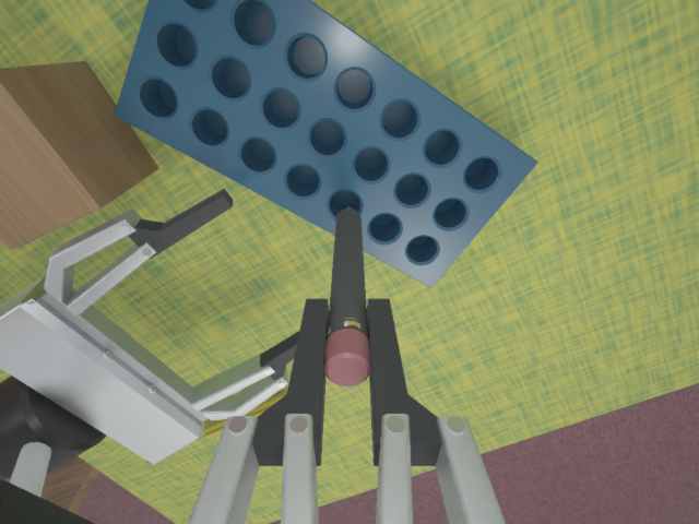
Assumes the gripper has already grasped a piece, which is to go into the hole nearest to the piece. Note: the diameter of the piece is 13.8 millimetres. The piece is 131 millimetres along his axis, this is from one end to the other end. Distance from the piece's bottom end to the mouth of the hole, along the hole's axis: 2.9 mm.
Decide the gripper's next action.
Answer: Shift the piece 2.2 mm left. Then push it straight in.
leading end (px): (348,208)
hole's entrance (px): (345,206)
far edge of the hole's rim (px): (344,220)
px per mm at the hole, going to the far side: 1.6
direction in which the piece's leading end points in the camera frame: [0.00, -0.49, 0.87]
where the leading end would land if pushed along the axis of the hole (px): (348,206)
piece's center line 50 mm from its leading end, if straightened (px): (348,247)
